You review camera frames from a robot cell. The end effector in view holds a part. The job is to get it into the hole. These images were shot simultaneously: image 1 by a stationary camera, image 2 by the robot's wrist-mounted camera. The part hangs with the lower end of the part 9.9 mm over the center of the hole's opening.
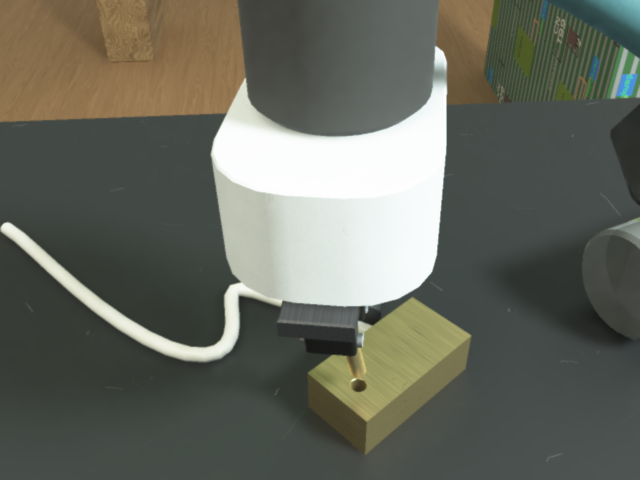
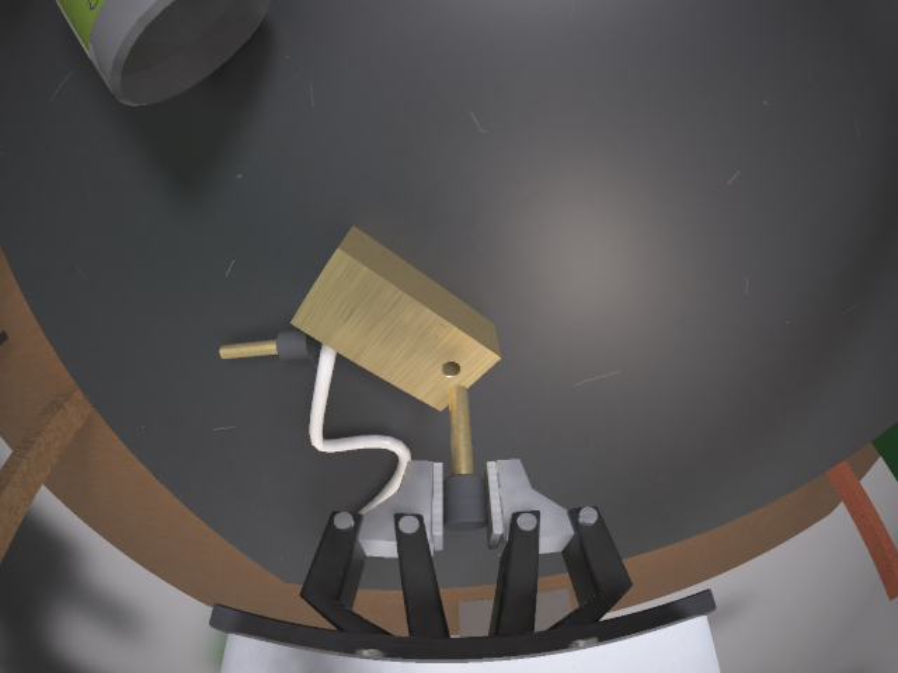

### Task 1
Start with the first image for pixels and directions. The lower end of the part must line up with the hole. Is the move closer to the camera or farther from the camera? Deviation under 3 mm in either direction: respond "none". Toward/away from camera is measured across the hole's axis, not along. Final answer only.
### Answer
none
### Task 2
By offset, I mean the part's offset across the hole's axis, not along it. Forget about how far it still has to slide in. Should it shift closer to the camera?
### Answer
No
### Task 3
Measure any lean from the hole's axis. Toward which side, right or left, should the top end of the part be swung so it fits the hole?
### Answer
right
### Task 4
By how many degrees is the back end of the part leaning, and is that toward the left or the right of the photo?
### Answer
12°, toward the left.
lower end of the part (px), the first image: (358, 372)
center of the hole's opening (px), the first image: (358, 385)
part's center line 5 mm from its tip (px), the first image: (355, 363)
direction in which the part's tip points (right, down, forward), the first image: [0.21, 0.77, 0.61]
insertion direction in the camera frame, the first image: [0.00, 0.78, 0.63]
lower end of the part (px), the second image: (457, 389)
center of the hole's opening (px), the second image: (451, 369)
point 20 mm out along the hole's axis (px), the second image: (452, 412)
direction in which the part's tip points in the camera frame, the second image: [-0.02, -0.71, 0.71]
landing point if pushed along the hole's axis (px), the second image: (456, 369)
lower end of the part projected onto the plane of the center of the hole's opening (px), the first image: (357, 389)
